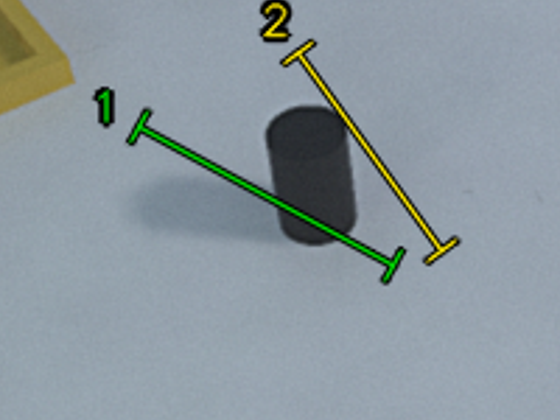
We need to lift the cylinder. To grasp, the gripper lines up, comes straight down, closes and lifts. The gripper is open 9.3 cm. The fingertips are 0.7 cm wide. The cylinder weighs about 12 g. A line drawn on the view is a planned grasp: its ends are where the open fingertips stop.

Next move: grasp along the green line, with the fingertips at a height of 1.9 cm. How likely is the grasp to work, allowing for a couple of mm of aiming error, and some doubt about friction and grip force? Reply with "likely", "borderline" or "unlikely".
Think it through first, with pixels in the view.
Open fingertips: (139, 127) and (393, 265)
Way in: clear.
The fingers overlap it by 1.4 cm from their tips.
They meet a corner or a slope.
That's too steep for friction to hold.
Answer: unlikely
